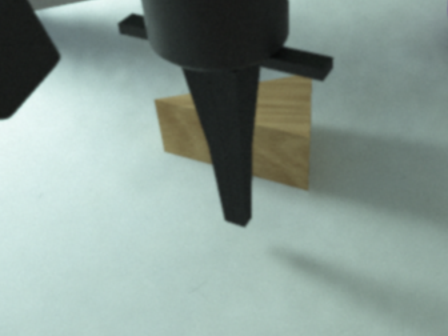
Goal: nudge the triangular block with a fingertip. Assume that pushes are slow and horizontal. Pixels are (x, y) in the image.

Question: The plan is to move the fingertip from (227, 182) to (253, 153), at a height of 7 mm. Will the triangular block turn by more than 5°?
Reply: No.
